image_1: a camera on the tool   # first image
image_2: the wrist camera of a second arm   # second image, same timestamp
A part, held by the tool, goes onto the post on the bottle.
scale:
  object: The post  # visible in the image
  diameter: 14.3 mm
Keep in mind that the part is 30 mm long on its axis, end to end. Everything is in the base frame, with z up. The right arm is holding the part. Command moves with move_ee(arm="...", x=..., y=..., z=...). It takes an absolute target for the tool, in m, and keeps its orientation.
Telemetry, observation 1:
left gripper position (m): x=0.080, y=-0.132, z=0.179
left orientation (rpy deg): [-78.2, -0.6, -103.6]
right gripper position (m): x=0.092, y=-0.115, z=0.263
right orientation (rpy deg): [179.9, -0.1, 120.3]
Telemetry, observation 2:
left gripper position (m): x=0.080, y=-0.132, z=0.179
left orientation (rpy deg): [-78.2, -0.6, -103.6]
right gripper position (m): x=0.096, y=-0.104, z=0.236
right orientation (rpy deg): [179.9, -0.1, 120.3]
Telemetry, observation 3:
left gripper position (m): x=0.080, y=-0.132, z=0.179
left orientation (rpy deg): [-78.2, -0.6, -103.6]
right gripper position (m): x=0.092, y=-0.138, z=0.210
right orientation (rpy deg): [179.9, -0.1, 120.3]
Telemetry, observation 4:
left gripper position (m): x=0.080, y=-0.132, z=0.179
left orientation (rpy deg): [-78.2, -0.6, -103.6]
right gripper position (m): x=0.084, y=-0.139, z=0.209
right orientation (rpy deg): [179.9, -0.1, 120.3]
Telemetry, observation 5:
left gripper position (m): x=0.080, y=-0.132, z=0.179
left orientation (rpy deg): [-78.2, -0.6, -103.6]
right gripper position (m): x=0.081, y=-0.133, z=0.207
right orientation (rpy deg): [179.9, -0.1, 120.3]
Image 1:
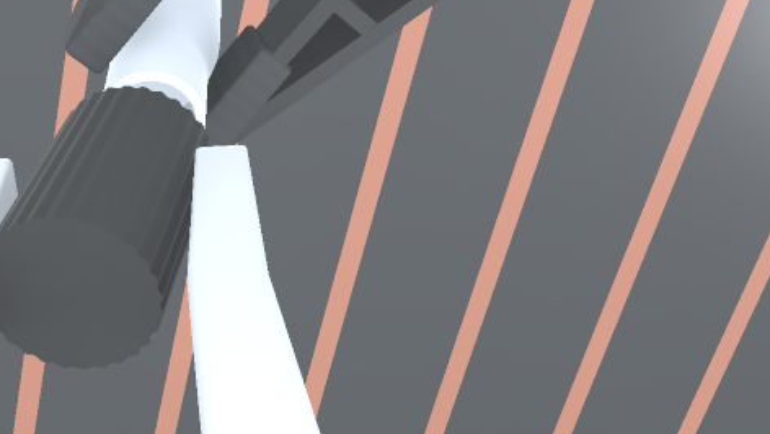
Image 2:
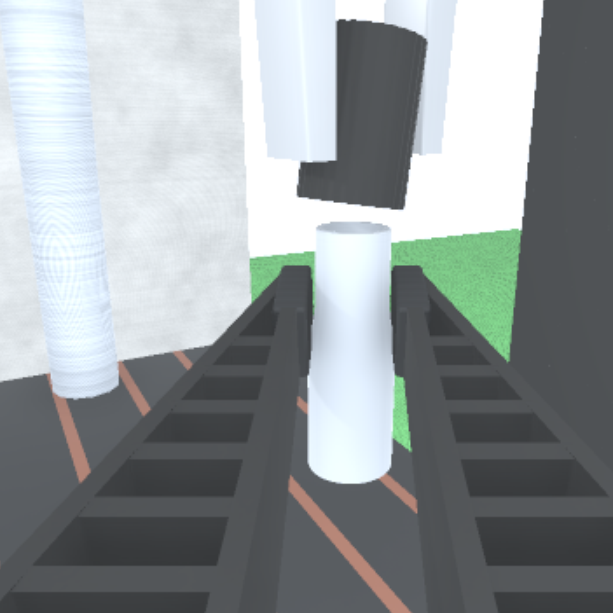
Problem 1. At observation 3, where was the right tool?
x=0.092, y=-0.138, z=0.210

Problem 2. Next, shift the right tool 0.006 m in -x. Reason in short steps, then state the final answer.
Now at x=0.081, y=-0.133, z=0.207
Move by x=-0.006, y=0.000, z=0.000
x: 0.081 - 0.006 = 0.075
y: -0.133 + 0.000 = -0.133
z: 0.207 + 0.000 = 0.207
Answer: move_ee(arm="right", x=0.075, y=-0.133, z=0.207)
